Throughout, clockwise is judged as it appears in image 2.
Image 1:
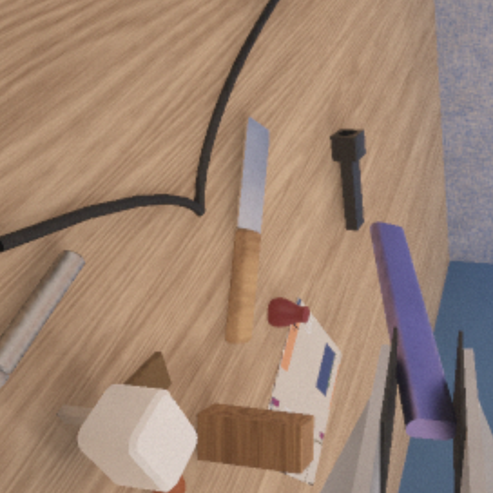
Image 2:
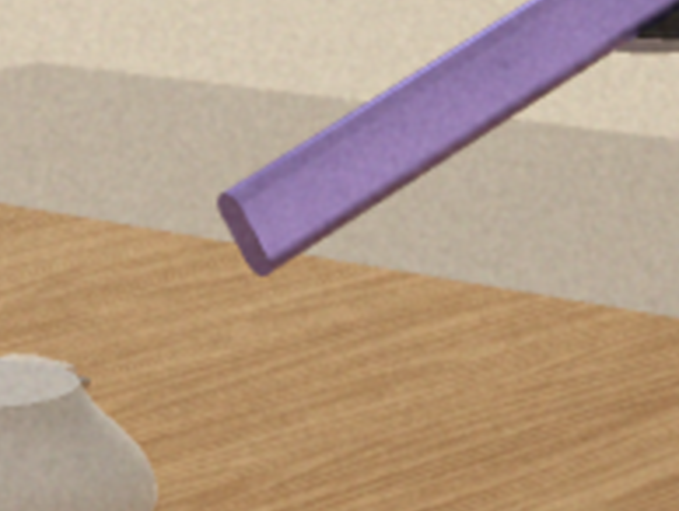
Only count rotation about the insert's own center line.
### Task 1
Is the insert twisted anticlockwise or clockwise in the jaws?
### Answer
Anticlockwise
